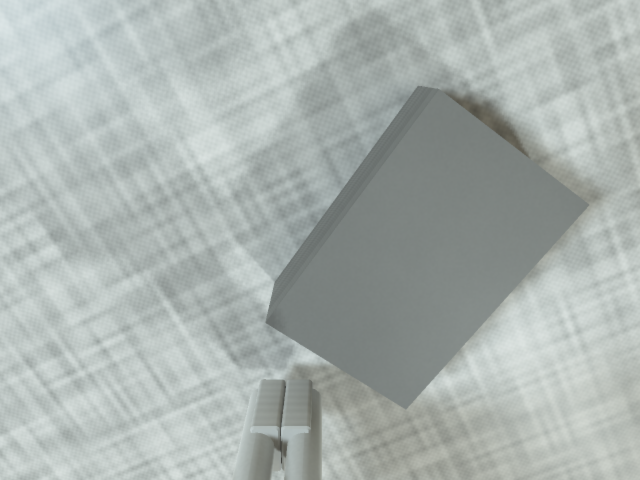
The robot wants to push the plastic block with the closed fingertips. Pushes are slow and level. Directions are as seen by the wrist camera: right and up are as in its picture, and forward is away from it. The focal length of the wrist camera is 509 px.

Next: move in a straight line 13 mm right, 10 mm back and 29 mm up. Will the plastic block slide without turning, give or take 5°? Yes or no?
No
